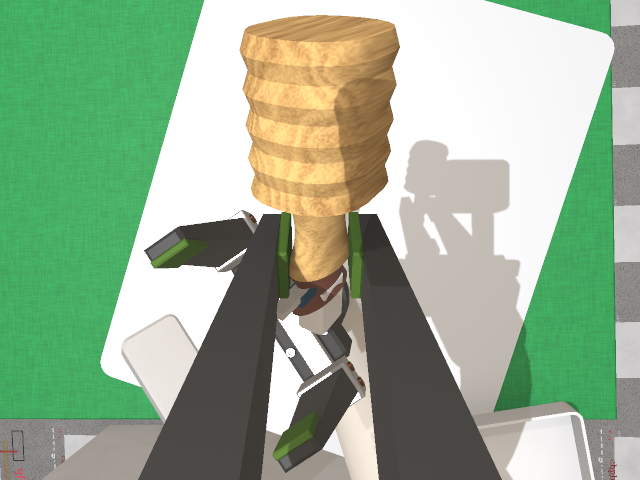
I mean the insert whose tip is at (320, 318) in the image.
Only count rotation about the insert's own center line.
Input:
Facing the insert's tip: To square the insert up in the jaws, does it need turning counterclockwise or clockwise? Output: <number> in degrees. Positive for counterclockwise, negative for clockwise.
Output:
-31
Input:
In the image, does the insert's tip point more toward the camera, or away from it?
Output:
Away
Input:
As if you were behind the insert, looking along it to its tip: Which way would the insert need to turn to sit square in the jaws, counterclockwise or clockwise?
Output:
Counterclockwise
